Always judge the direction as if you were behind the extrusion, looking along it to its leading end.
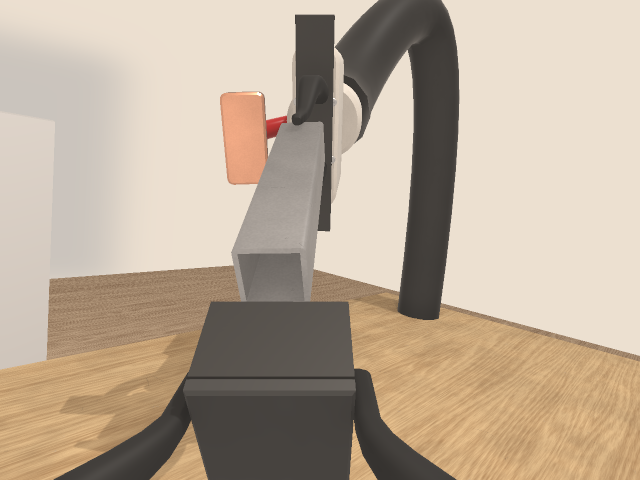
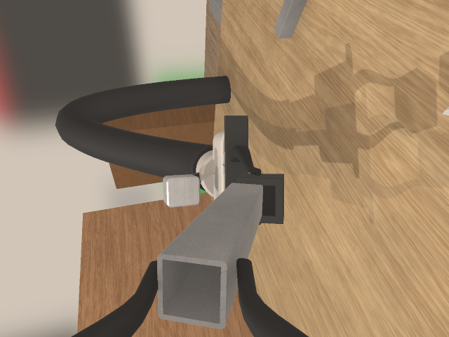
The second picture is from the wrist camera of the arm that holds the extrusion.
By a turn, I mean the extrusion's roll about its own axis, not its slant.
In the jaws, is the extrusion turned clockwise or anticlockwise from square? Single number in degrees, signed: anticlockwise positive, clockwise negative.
-3
